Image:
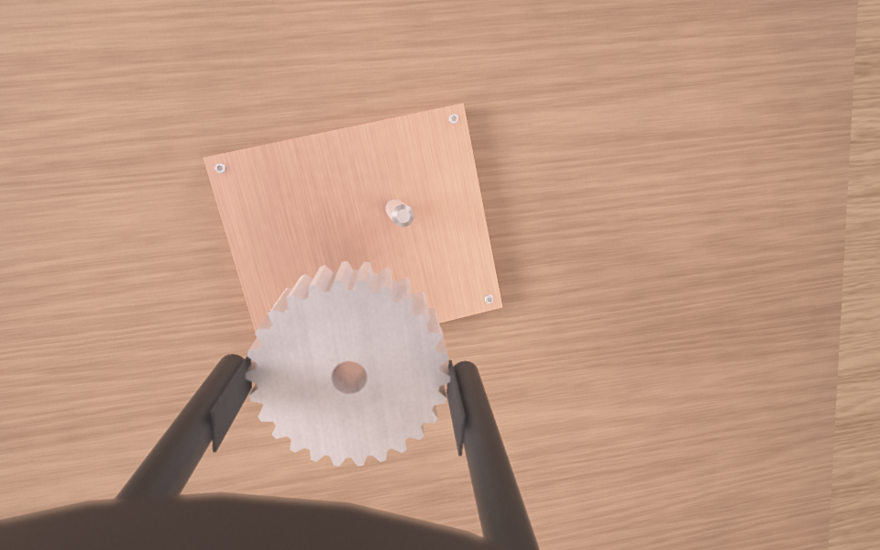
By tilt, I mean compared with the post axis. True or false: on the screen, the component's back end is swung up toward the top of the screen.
False

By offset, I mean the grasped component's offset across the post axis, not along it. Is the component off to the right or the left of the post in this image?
The left

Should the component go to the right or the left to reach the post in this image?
The right

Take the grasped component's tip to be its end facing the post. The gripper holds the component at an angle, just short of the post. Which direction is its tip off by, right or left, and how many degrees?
Right, 4 degrees

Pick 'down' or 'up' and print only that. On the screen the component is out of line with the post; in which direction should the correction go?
up

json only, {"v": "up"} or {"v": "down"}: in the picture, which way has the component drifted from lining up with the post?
{"v": "down"}

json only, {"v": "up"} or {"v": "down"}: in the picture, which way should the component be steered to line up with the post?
{"v": "up"}
